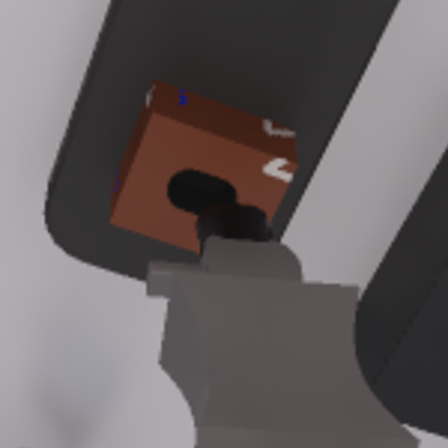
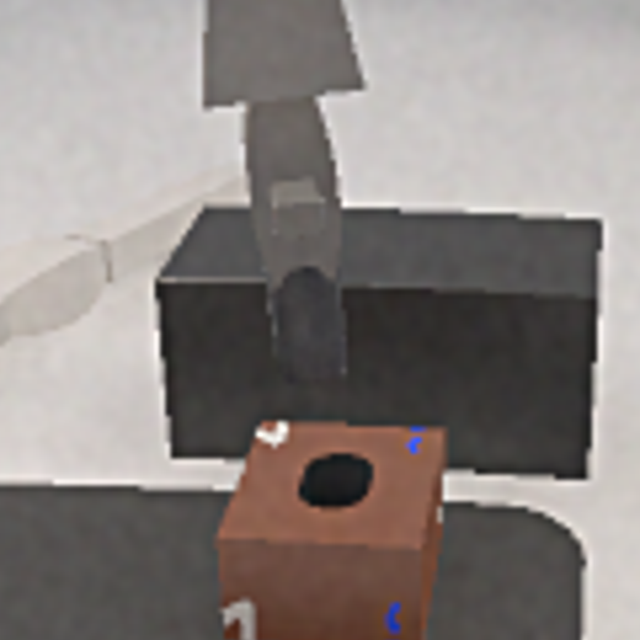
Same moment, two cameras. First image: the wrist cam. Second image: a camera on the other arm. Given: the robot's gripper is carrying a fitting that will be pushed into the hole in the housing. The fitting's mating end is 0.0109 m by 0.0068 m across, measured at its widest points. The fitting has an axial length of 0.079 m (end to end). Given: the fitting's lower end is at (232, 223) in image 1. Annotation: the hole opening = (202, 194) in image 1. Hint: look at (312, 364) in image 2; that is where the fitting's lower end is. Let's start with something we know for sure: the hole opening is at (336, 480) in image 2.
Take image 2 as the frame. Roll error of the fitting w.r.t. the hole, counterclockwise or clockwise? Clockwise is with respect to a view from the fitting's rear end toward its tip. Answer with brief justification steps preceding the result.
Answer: Across its tip, its midline runs from (279, 368) to (344, 360)
Matched to the hole, that would run from (279, 365) to (344, 362)
So it's rolled about 13° counterclockwise
Answer: counterclockwise
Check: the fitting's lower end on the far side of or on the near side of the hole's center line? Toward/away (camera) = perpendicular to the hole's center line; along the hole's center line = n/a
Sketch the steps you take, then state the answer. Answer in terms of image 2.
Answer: Image 2: tip at (312, 364), hole at (336, 480)
Image 1: tip at (232, 223), hole at (202, 194)
Let g be the gap along the axis, d the offset away from image 2's camera, and s the offset to the right in image 2
s ≈ -1.9 mm
In image 2 it looks 11.6 mm out along the axis: 0.87 g + 0.5 d = 11.6
In image 1 it looks 4.3 mm across the axis (right is positive): 0.97 d - 0.24 s = 4.3
Solving: g = 11.1 mm, d = 4.0 mm
Answer: far side
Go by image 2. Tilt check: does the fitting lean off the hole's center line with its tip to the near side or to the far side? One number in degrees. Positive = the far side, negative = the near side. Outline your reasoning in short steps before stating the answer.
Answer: Tip at (312, 364)
30 mm back along its center line: (277, 65)
If it were straight, that would be at (299, 69)
The difference has a component of 5.8 px to the far side
At about 2.79 px/mm, that's 5.8 / 2.79 = 2.1 mm
Its rear end leans asin(2.1 / 30) = 4° that way, so its tip points to the near side
Answer: -4
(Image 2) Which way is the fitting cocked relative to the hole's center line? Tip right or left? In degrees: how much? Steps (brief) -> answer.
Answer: Tip at (312, 364)
30 mm back along its center line: (277, 65)
If it were straight, that would be at (299, 69)
The difference has a component of 22.3 px left
At about 11.14 px/mm, that's 22.3 / 11.14 = 2.0 mm
Its rear end leans asin(2.0 / 30) = 4° that way, so its tip points right
Answer: 4 deg right
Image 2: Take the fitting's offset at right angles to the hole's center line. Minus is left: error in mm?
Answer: -1.9 mm
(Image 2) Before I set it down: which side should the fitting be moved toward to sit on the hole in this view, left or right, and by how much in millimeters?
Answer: Right, 1.9 millimeters
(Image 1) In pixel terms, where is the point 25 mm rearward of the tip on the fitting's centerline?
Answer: (253, 308)
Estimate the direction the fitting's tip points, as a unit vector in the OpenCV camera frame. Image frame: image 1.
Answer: [-0.06, -0.63, 0.77]
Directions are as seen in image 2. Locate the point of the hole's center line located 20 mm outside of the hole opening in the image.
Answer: (330, 295)
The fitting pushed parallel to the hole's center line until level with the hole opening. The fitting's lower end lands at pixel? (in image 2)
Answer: (316, 462)
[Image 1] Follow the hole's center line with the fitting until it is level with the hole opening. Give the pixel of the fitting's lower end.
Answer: (229, 187)
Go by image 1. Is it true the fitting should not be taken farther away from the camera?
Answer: No
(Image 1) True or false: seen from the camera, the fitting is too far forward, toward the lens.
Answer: True
